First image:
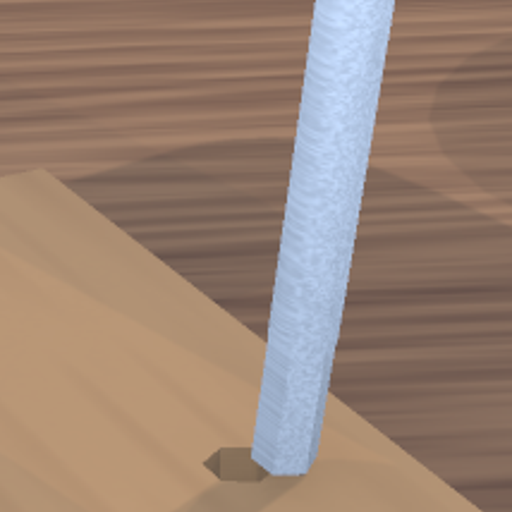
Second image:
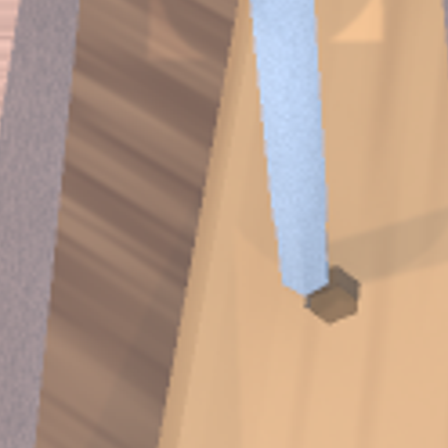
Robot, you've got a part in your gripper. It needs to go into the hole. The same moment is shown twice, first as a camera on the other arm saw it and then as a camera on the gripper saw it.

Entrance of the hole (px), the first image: x=240, y=464
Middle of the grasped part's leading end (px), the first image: x=283, y=459
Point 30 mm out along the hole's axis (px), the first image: x=261, y=35
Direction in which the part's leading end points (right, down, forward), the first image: [0.00, 0.77, 0.64]
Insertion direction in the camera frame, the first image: [0.05, 0.84, 0.55]
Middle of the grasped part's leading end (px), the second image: x=305, y=272
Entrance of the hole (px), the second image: x=332, y=294
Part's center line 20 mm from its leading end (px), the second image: x=294, y=149
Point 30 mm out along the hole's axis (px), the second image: x=313, y=149
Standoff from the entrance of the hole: 0.4 mm
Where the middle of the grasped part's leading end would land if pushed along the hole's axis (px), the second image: x=305, y=274
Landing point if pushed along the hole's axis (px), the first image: x=283, y=465

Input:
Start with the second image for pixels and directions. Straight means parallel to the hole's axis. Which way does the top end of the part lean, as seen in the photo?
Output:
Right

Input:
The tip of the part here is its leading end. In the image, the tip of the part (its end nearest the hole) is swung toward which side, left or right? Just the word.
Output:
left

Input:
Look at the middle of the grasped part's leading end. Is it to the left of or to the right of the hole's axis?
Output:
Left

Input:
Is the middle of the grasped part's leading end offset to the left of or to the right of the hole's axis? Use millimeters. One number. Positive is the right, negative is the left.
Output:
-2.0

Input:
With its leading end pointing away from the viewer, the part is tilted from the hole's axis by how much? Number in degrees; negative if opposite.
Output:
-7

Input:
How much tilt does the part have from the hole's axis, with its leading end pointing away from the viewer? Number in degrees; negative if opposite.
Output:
-7

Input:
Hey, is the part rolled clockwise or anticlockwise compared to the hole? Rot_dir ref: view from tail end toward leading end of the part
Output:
Anticlockwise

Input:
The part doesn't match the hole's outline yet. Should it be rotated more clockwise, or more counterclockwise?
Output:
It should be rotated more clockwise.

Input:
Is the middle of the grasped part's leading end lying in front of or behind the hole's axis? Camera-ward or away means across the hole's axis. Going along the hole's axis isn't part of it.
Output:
Behind

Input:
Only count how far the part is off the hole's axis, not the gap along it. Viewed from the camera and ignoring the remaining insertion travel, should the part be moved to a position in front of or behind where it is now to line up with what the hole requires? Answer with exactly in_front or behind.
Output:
in_front
